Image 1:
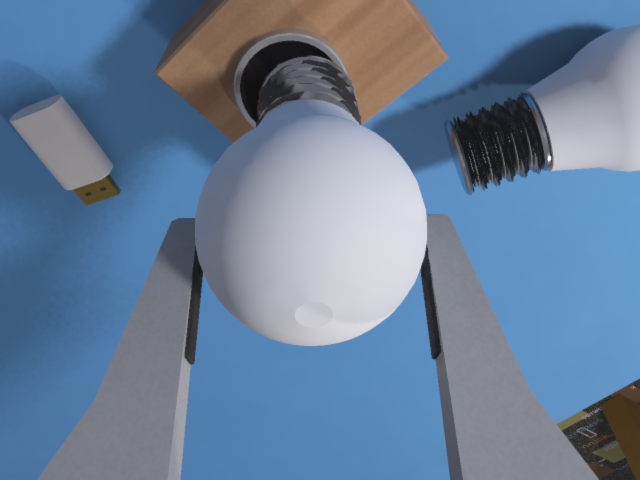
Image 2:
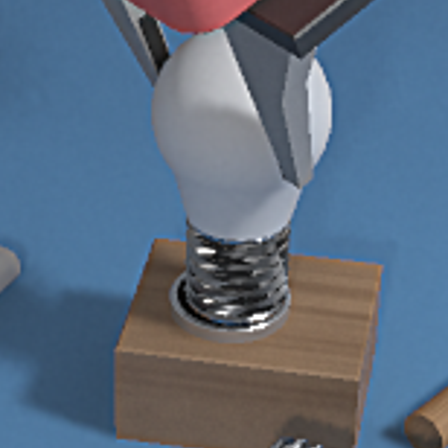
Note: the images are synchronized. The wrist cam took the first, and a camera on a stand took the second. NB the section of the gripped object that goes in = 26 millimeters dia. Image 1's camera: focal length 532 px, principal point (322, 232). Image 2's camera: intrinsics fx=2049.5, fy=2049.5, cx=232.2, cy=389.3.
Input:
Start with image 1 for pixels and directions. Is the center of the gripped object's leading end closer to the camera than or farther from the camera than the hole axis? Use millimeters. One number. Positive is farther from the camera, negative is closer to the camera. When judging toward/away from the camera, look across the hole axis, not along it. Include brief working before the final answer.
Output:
Image 1: leading end at (307, 101), hole at (291, 91)
Image 2: leading end at (236, 296), hole at (230, 294)
Let g be the gap along the axis, d the offset away from image 1's camera, and s the offset to the right in image 1
s ≈ 4.3 mm
In image 1 it looks 2.2 mm out along the axis: 0.42 g + 0.91 d - 0.03 s = 2.2
In image 2 it looks -0.6 mm out along the axis: 0.81 g - 0.37 d - 0.46 s = -0.6
Solving: g = 2.4 mm, d = 1.5 mm
Answer: 1.5
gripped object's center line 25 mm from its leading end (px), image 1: (309, 150)
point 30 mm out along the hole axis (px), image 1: (290, 150)
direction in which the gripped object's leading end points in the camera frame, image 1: [-0.03, -0.64, 0.77]
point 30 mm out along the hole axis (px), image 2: (232, 194)
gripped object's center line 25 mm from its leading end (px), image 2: (238, 213)
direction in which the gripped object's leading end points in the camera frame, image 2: [-0.02, 0.78, 0.63]
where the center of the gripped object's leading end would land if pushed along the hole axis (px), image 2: (236, 304)
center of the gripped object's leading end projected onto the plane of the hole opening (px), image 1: (307, 96)
